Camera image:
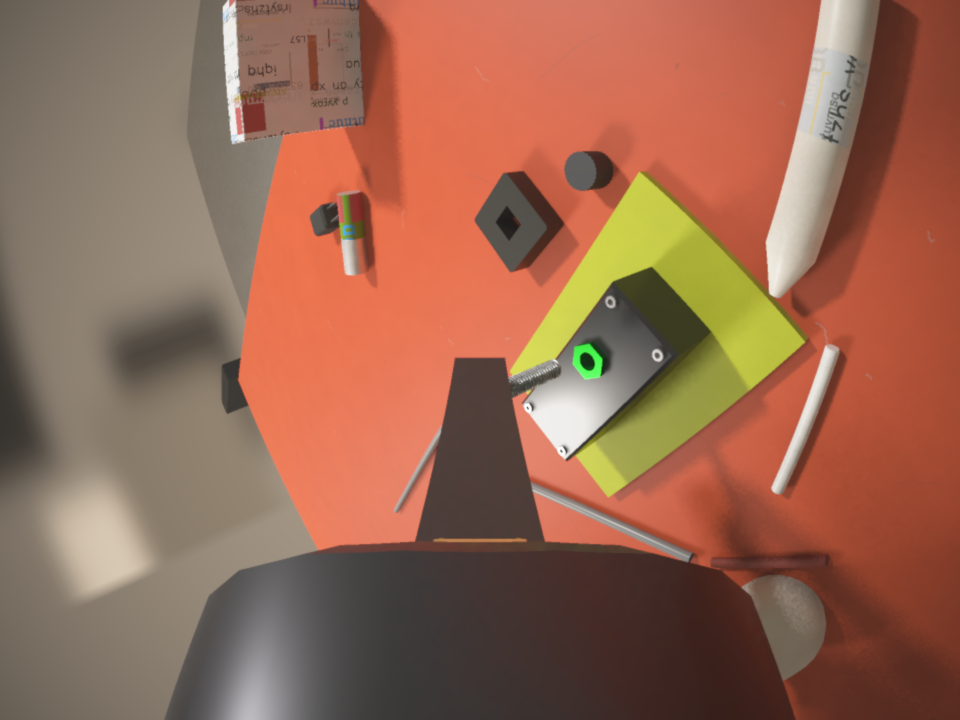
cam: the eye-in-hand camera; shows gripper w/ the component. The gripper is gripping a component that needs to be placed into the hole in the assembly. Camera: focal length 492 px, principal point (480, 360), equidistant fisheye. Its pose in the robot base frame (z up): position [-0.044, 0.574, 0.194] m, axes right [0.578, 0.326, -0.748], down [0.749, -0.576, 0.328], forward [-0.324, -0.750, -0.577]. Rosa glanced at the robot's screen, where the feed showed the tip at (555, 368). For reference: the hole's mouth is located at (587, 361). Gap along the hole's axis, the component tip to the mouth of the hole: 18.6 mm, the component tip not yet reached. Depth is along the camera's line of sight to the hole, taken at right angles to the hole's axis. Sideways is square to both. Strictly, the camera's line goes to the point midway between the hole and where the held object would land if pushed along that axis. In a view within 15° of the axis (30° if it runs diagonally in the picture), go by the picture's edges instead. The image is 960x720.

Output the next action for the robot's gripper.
Swing the component's tail end 3 degrees down in the image and 4 degrees toward the camera, pivoting on its tip. Move the component 3.9 mm down in the image. Then push it straight in.
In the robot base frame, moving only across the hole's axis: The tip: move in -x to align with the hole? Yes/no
no
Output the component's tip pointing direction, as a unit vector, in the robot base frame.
[0.07, 0.06, -1.00]
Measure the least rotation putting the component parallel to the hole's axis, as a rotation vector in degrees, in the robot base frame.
[-3, 4, 0]
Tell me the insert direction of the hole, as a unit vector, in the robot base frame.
[0.00, 0.00, -1.00]
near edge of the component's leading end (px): (560, 365)
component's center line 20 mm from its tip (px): (517, 385)
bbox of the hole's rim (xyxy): [579, 352, 595, 371]
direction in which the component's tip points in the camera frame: [0.80, -0.31, 0.51]
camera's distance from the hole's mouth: 21.0 cm
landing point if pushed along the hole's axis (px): (583, 353)
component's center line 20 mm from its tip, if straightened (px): (520, 386)
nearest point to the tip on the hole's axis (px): (559, 377)
